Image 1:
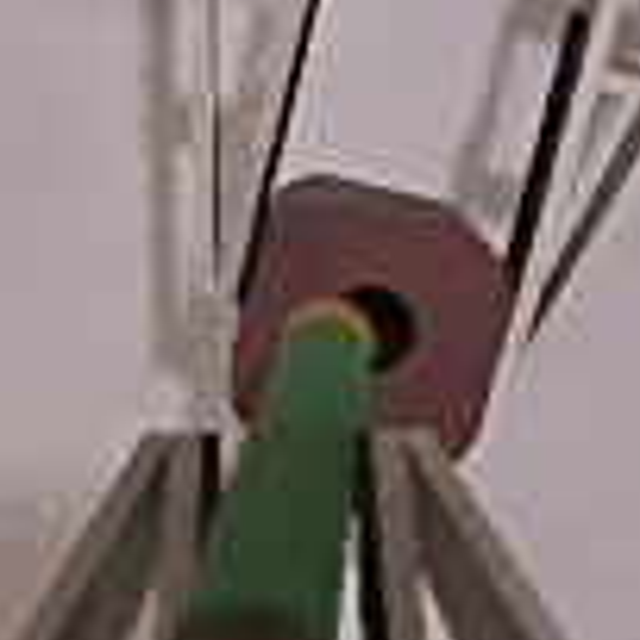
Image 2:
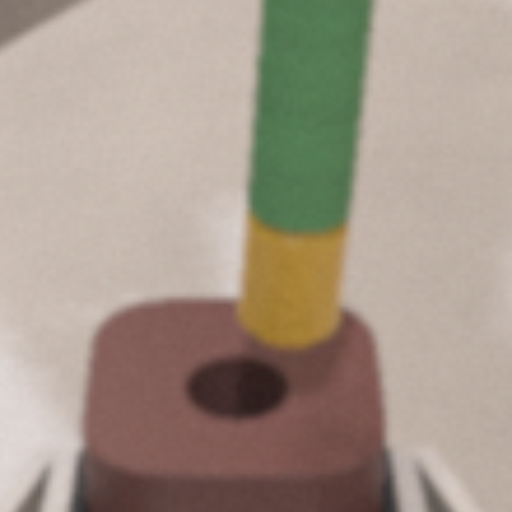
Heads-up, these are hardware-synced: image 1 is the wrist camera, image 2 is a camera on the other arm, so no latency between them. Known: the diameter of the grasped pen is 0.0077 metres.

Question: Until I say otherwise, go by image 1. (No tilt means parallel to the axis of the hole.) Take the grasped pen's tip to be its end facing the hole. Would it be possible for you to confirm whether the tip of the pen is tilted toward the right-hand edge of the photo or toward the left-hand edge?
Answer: It is tilted toward the right-hand edge.
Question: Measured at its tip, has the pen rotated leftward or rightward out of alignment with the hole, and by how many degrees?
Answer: Rightward, 4°
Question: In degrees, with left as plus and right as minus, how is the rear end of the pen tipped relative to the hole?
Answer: +4°
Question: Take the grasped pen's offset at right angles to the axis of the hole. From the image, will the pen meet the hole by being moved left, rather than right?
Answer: No
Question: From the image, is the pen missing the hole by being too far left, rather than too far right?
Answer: Yes
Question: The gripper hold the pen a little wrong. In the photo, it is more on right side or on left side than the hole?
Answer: Left side
